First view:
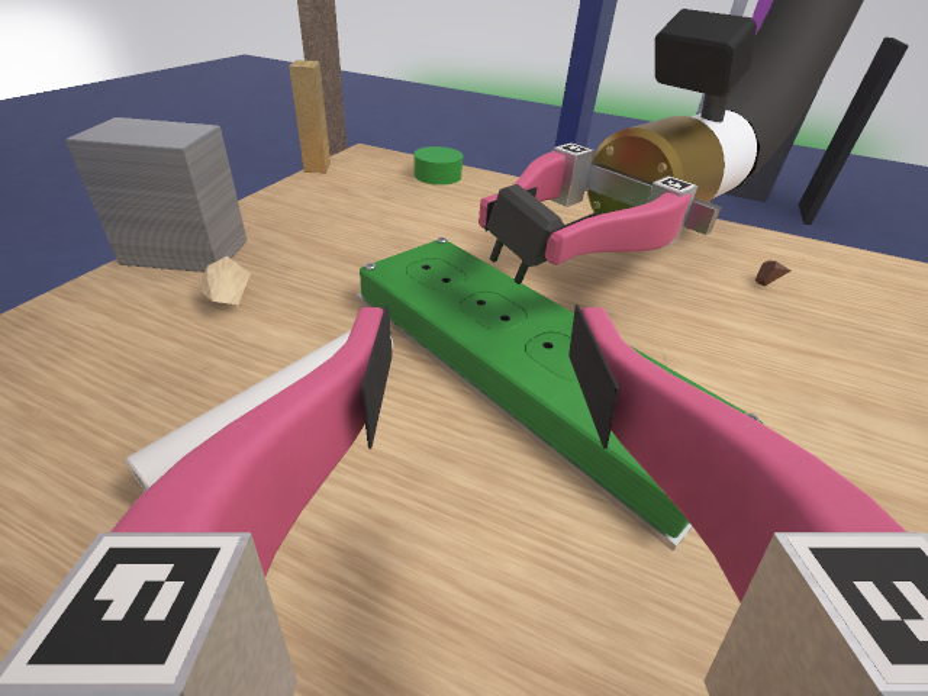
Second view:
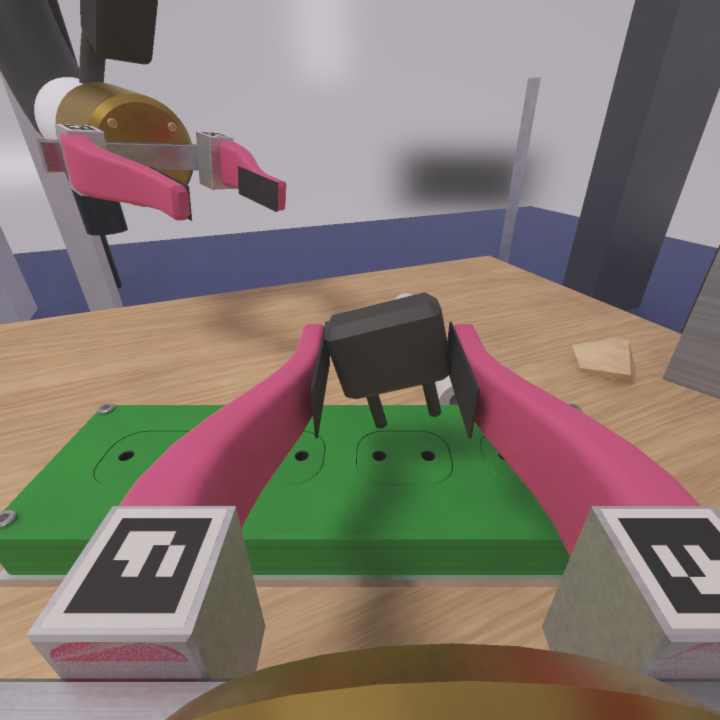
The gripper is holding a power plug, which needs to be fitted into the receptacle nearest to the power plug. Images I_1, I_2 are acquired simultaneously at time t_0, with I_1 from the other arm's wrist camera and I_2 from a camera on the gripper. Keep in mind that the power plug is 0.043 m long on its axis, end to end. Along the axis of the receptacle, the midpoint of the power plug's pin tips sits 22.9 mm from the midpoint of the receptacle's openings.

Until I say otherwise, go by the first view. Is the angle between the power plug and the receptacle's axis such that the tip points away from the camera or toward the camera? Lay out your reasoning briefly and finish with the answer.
Tip at (505, 270)
30 mm back along its center line: (524, 225)
If it were straight, that would be at (512, 218)
The difference has a component of 3.8 px toward the camera
At about 0.87 px/mm, that's 3.8 / 0.87 = 4.4 mm
Its rear end leans asin(4.4 / 30) = 8° that way, so its tip points away from the camera
Answer: away
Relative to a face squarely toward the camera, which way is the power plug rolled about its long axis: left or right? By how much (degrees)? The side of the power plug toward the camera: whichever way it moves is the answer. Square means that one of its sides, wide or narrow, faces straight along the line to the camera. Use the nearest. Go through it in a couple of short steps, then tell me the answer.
Across its tip, its midline runs from (490, 257) to (520, 284)
Square to the camera, that would run from (485, 262) to (525, 278)
So it's rolled about 30° left
Answer: left, 30 degrees
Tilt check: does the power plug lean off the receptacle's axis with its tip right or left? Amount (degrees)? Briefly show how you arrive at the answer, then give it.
Tip at (505, 270)
30 mm back along its center line: (524, 225)
If it were straight, that would be at (512, 218)
The difference has a component of 12.4 px right
At about 2.04 px/mm, that's 12.4 / 2.04 = 6.1 mm
Its rear end leans asin(6.1 / 30) = 12° that way, so its tip points left
Answer: left, 12 degrees
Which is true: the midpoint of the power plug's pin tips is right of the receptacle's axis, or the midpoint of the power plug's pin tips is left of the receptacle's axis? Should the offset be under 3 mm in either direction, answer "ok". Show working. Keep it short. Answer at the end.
Tip at (505, 270), receptacle at (492, 310)
Gap along the axis ≈ 22.9 mm
Pushed straight in, it lands at (500, 306)
Its miss has a component of 6.9 px right
Scale that way ≈ 1.79 px/mm
Offset = 6.9 / 1.79 = 3.9 mm
Answer: right
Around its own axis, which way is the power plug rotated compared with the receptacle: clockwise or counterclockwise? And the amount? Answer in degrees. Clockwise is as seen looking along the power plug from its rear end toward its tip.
counterclockwise, 1 degree
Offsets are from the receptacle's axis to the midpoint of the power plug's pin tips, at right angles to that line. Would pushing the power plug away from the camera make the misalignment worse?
Yes
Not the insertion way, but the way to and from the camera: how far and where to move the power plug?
4.8 mm closer to the camera
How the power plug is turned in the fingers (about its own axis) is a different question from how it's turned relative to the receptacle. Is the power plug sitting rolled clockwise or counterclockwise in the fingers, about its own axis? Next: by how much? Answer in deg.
counterclockwise, 2 degrees
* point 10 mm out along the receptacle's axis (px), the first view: (494, 295)
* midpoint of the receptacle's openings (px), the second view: (403, 455)
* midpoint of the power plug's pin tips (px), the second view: (408, 419)
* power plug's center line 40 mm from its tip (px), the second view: (381, 318)
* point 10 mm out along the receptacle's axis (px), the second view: (404, 436)
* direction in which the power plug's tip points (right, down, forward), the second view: [0.25, 0.83, 0.50]
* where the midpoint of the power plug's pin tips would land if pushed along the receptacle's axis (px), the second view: (405, 467)
